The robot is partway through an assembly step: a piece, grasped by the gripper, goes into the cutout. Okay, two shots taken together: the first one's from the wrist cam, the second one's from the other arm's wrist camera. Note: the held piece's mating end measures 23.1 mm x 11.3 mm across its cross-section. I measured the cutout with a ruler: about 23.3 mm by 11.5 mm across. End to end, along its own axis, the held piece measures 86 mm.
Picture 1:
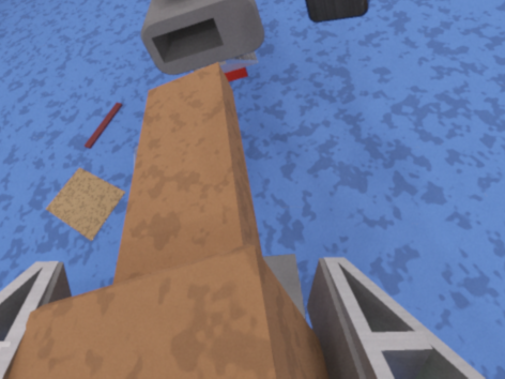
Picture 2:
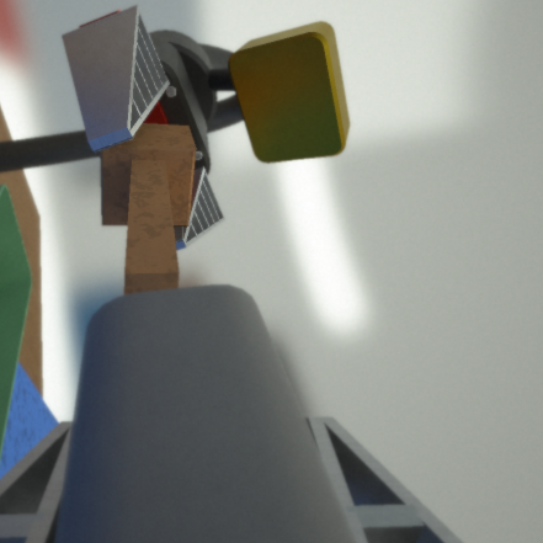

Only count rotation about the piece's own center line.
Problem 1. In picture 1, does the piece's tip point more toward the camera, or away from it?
away
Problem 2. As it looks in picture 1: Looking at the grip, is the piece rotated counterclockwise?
yes
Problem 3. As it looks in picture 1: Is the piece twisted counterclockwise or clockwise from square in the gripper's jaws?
counterclockwise
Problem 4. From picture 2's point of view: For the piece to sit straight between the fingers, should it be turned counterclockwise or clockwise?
counterclockwise
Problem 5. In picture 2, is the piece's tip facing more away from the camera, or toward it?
toward
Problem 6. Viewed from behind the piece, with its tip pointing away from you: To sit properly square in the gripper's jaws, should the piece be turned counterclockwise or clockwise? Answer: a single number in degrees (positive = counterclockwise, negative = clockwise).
-26
